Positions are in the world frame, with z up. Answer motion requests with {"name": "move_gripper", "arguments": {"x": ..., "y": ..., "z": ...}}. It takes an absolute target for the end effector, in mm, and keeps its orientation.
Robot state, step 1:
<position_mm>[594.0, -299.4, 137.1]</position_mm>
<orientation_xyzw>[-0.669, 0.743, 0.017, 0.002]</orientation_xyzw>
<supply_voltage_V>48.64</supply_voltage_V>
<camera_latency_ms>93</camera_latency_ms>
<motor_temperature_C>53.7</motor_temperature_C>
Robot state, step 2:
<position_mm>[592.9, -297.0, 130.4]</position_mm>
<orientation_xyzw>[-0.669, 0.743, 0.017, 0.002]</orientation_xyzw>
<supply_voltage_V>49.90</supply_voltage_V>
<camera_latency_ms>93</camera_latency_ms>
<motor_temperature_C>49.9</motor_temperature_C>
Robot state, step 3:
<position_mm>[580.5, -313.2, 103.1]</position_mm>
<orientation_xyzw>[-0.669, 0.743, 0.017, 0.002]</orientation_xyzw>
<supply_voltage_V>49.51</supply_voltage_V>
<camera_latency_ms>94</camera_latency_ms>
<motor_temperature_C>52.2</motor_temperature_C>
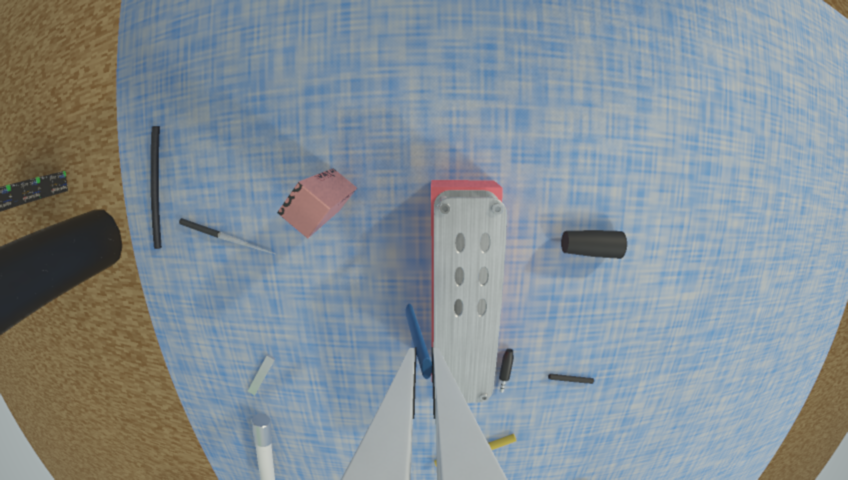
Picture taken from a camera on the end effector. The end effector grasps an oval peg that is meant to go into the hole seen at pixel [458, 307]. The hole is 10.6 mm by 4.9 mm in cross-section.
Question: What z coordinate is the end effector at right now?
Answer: 103.1
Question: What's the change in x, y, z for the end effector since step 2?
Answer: [-12.4, -16.2, -27.3]
